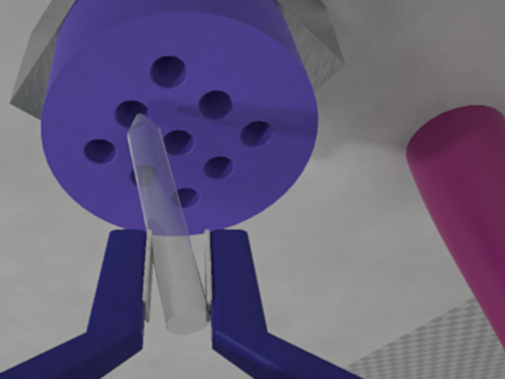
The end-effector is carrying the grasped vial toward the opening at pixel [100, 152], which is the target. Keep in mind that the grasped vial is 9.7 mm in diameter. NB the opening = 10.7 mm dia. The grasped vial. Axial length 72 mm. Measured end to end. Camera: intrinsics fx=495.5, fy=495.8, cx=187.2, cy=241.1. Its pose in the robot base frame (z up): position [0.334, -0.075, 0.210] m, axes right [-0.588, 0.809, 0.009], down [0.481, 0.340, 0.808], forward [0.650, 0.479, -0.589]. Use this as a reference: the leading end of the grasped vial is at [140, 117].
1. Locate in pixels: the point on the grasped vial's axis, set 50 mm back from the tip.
[169, 242]
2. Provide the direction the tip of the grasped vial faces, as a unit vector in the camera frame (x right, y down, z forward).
[-0.20, -0.75, 0.62]
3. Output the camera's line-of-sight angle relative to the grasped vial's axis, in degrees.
36 deg
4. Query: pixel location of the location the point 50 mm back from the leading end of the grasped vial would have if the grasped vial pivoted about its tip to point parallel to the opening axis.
[140, 244]
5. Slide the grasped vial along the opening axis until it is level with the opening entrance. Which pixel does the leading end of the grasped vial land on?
[139, 103]
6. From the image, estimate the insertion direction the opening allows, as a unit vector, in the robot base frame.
[0.09, -0.01, -1.00]
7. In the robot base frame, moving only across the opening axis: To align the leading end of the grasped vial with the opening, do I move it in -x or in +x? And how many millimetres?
+x, 24 mm
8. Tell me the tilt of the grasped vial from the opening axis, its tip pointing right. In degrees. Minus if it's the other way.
-8
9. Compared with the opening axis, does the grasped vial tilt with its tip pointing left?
yes
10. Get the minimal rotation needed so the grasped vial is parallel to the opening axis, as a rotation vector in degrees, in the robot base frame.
[7, 4, 1]
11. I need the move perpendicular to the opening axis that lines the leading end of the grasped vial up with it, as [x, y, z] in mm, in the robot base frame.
[23.6, -1.1, 2.0]
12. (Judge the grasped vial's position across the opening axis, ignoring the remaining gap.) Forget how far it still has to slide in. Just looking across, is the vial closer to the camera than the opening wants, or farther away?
closer
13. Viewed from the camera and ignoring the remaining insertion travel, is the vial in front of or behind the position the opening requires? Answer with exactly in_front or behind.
in_front
